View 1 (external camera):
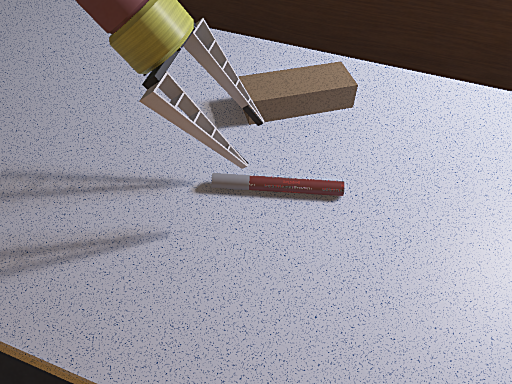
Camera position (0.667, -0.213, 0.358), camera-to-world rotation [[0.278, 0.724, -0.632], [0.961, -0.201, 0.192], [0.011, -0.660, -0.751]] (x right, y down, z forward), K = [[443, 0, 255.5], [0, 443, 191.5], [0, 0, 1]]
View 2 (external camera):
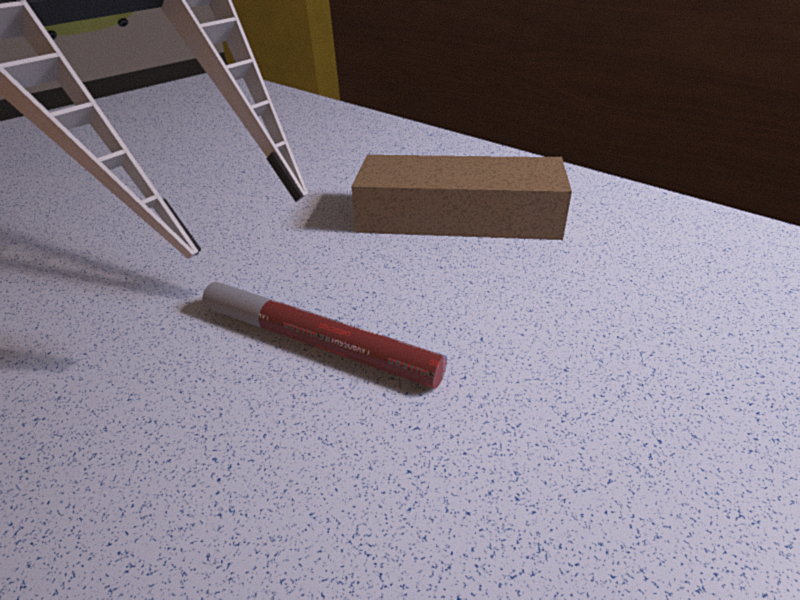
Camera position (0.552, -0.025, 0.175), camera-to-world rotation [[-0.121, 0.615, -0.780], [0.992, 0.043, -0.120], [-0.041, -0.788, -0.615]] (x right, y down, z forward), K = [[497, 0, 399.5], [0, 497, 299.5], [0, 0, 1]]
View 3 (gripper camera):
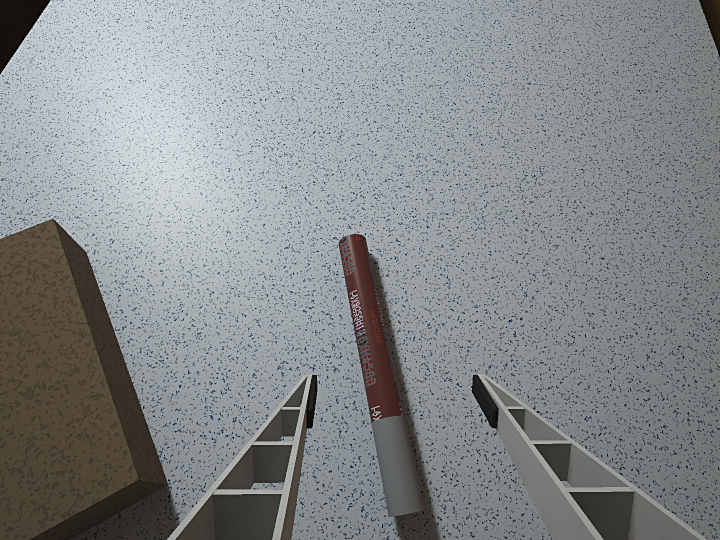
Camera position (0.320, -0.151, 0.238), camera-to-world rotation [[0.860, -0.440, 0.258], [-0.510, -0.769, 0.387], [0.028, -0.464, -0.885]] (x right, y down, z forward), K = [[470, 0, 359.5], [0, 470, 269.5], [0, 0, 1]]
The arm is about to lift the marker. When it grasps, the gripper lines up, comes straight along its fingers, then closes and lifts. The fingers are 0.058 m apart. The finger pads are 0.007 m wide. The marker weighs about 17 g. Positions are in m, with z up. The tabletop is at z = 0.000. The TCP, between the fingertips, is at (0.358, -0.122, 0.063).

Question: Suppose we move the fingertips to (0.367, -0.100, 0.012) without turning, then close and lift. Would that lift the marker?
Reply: Yes

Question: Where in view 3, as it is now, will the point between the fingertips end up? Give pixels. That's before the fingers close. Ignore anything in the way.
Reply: (376, 361)

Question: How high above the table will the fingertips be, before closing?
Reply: 0.012 m
